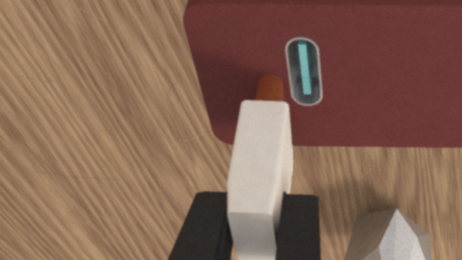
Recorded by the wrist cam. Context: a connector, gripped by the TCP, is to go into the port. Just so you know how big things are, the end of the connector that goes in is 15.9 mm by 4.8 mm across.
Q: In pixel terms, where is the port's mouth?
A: (304, 73)

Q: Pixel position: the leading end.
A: (272, 103)

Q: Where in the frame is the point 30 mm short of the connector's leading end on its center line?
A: (255, 223)

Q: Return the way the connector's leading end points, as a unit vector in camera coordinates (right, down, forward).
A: [0.01, -0.80, 0.61]

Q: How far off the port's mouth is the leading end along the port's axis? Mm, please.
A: 0 mm

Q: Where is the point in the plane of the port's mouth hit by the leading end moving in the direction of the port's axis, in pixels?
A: (273, 102)

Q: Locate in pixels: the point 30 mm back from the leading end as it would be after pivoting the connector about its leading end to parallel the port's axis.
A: (255, 223)

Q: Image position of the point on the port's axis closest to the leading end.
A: (304, 73)

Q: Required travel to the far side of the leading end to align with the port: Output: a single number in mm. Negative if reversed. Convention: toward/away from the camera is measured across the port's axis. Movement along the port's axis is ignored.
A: -9

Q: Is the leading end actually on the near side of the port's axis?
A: No

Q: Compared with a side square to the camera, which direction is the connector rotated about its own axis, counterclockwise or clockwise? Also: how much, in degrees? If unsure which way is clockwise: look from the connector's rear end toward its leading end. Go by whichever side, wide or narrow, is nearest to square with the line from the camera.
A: Counterclockwise, 10°

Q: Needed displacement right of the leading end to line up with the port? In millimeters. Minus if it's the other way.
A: +5

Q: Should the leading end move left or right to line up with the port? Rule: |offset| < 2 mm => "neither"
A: Right

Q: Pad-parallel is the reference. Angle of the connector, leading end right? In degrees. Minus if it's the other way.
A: 0
